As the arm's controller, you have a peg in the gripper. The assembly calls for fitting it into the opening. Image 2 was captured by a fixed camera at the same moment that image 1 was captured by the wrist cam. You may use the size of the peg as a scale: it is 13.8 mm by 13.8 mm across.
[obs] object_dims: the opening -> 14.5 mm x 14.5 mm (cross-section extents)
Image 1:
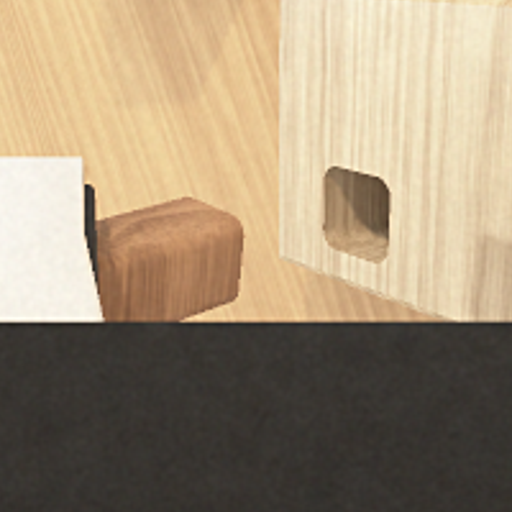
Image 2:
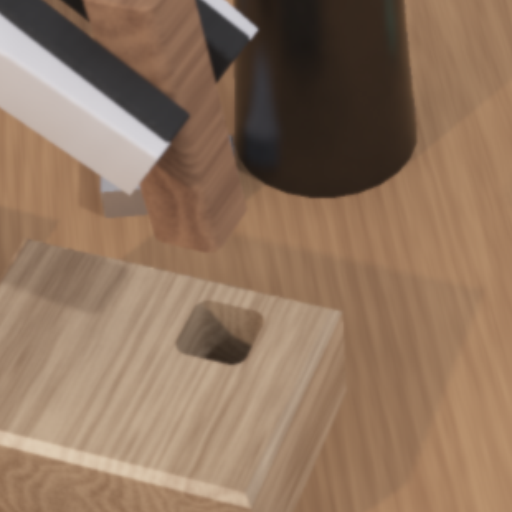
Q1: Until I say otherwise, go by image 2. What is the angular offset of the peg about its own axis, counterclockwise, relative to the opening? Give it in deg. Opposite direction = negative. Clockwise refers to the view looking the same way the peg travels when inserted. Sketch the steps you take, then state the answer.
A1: Across its tip, its midline runs from [170, 215] to [232, 230]
Matched to the opening, that would run from [168, 218] to [234, 227]
So it's rolled about 6° clockwise
Final answer: -6
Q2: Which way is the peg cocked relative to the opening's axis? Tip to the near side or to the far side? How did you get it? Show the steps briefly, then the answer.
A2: If it were straight, the peg would be seen about 46° from end-on
It's seen about 48° from end-on
Its back end leans 48 - 46 = 2° to the far side, so its tip points to the near side
Final answer: near side
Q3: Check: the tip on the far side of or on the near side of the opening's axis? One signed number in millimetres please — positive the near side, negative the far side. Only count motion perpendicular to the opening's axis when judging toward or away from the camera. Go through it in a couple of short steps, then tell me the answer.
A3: Image 2: tip at [201, 223], opening at [220, 332]
Image 1: tip at [209, 248], opening at [355, 214]
Let g be the gap along the axis, d the offset away from image 2's camera, and s the offset to the right in image 2
s ≈ -1.0 mm
In image 2 it looks 19.8 mm out along the axis: 0.67 g + 0.74 d = 19.8
In image 1 it looks -0.9 mm across the axis (down is positive): 1.0 d + 0.04 s = -0.9
Solving: g = 30.5 mm, d = -0.9 mm
Final answer: 0.9
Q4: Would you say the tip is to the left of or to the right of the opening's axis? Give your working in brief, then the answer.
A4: Tip at [201, 223], opening at [220, 332]
Gap along the axis ≈ 30.3 mm
Pushed straight in, it lands at [215, 336]
Its miss has a component of 5.1 px left
Scale that way ≈ 5.25 px/mm
Offset = 5.1 / 5.25 = 1.0 mm
Final answer: left
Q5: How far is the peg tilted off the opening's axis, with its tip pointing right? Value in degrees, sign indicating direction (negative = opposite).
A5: 6
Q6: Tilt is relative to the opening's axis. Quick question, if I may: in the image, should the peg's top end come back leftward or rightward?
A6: It should come back 6° rightward.
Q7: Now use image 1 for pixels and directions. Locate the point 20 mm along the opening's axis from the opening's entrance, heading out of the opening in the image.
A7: [261, 240]
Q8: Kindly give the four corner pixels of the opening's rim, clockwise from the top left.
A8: [324, 163], [391, 180], [387, 267], [322, 245]
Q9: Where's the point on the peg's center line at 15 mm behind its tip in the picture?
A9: [132, 272]
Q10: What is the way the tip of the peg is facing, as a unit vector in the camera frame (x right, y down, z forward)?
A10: [0.79, -0.22, 0.57]
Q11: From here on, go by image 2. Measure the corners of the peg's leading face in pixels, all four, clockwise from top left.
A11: [187, 192], [249, 206], [215, 255], [153, 239]
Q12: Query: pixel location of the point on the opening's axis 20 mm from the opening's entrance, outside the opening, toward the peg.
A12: [211, 259]
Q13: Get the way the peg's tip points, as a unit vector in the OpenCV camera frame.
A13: [0.12, 0.67, 0.73]
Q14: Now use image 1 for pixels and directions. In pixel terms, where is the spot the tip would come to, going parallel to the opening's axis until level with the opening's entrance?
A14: [357, 208]
